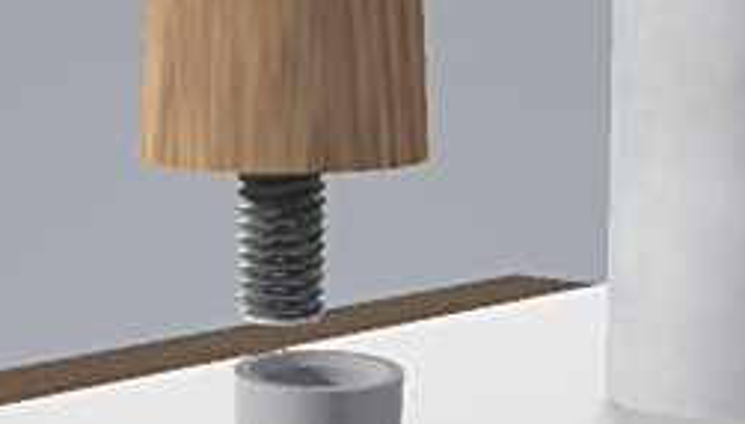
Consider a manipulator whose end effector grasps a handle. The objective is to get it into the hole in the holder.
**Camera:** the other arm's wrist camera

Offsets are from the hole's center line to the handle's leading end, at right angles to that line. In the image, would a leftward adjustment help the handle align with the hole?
No
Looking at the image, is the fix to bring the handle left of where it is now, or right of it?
The fix is to bring it right.
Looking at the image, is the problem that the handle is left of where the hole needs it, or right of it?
It's left of it.
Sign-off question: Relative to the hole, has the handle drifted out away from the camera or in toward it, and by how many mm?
Out away from the camera, 22 mm
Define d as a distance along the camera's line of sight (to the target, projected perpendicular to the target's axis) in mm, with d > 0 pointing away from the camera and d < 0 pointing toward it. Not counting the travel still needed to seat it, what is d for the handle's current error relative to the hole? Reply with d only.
22
